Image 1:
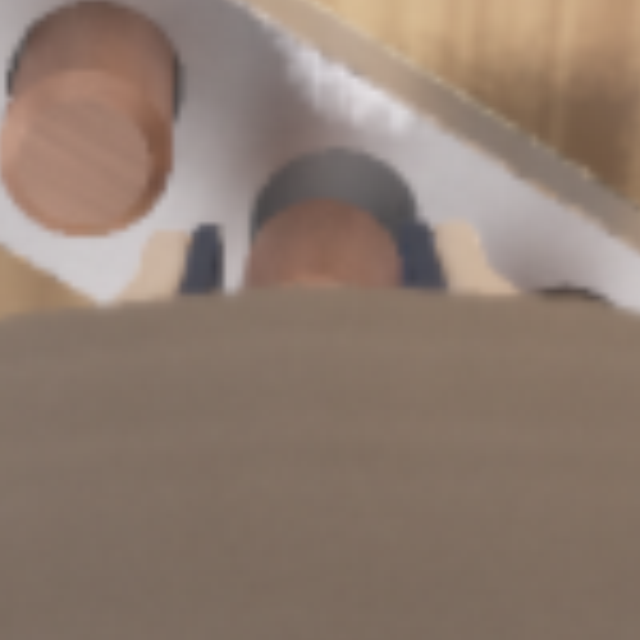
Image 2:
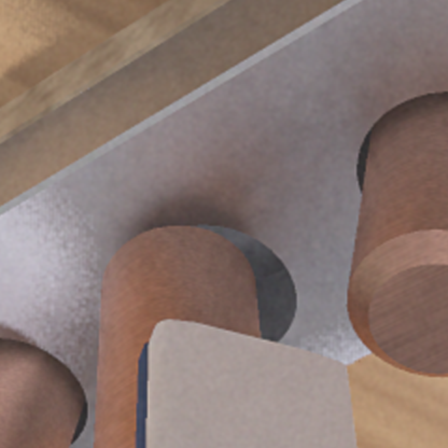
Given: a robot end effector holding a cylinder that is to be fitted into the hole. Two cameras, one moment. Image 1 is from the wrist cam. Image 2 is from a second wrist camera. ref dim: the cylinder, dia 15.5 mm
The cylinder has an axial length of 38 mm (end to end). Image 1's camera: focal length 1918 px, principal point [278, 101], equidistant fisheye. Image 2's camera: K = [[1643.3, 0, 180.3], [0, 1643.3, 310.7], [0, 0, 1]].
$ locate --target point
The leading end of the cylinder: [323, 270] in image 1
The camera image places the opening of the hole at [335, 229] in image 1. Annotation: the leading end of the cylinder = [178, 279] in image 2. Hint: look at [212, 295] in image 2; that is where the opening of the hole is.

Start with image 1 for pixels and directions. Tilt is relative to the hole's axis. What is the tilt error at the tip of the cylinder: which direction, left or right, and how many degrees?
Right, 4°
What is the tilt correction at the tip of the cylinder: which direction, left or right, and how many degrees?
Left, 4°
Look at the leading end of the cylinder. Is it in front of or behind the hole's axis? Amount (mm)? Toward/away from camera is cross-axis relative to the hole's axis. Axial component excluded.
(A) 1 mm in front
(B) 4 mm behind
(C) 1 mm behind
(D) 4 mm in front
B
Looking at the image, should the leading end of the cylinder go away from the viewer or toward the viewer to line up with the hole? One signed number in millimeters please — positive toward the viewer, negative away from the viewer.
+4
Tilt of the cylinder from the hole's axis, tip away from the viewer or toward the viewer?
Away
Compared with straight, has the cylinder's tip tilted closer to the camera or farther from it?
Farther from the camera.
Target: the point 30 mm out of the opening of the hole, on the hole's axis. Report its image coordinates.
[361, 354]
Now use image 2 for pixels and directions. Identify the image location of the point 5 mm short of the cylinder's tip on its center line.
[179, 308]
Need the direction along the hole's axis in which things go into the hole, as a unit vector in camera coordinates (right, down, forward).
[0.17, -0.60, 0.78]
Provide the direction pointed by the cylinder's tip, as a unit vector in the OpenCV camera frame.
[-0.01, -0.58, 0.82]
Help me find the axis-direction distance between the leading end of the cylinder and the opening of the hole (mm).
1 mm
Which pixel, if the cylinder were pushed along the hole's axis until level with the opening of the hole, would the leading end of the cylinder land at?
[180, 273]
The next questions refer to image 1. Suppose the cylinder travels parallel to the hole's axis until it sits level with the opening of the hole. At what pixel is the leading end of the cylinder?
[322, 266]
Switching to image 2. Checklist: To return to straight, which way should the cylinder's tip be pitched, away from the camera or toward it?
The tip should be pitched 4° toward the camera.
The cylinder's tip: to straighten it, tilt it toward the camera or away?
Toward, by 4°.
